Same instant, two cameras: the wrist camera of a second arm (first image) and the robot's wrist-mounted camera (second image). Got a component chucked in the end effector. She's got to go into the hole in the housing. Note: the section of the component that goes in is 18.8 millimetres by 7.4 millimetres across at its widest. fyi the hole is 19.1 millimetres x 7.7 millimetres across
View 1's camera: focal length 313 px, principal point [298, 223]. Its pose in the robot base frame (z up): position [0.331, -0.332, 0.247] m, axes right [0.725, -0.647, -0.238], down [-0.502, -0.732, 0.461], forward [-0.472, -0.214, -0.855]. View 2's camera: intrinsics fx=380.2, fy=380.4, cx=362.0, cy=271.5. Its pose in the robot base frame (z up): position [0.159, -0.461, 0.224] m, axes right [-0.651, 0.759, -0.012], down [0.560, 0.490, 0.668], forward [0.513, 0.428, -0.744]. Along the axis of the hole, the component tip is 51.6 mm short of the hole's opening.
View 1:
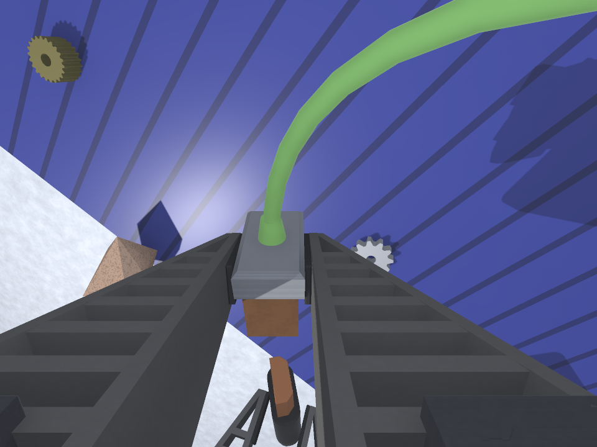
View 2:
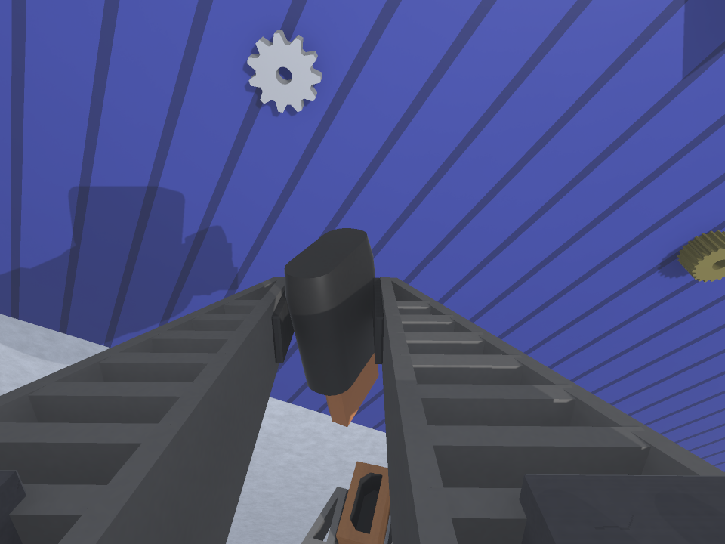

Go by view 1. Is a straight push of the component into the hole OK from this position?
No. Tilt the component's back end 5° towards the camera, pivoting on its tip. Roll it 12° counterclockwise, as seen from its back end. Move the component 5 mm towards the camera. Then slide it straight in.
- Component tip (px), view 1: [281, 377]
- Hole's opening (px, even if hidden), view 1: [275, 300]
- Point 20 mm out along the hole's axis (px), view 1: [278, 341]
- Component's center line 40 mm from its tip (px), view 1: [285, 414]
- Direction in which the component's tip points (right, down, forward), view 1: [-0.02, -0.77, -0.64]
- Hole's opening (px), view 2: [365, 500]
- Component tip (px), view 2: [352, 396]
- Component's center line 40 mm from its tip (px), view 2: [331, 272]
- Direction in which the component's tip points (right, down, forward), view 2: [0.10, 0.86, 0.50]
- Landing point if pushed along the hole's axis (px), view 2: [370, 485]
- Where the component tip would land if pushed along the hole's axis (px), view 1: [276, 288]
